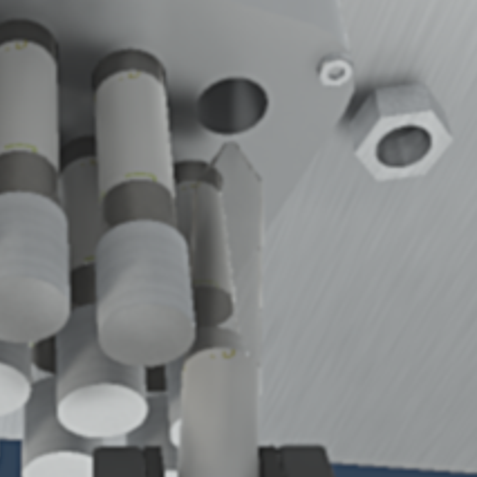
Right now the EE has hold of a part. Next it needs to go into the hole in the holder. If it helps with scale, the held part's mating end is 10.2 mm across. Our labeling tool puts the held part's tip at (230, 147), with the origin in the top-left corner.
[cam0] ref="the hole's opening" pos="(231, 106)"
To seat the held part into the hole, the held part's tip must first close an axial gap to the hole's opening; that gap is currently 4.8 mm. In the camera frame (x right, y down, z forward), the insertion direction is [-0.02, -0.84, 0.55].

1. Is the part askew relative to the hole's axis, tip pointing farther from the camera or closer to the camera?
Farther
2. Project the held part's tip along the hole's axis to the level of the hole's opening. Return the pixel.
(227, 126)
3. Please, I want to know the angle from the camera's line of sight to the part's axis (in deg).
41.5
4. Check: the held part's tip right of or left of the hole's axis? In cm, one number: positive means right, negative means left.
-0.10
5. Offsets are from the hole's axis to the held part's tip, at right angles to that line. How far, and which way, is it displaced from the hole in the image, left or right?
1.0 mm left
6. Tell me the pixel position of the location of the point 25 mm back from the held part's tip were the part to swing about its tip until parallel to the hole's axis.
(246, 269)
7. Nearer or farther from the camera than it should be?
farther
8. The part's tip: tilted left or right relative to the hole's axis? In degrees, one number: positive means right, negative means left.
6.6
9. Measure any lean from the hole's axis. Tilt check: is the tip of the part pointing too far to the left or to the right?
right
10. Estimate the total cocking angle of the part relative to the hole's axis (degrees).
6.8
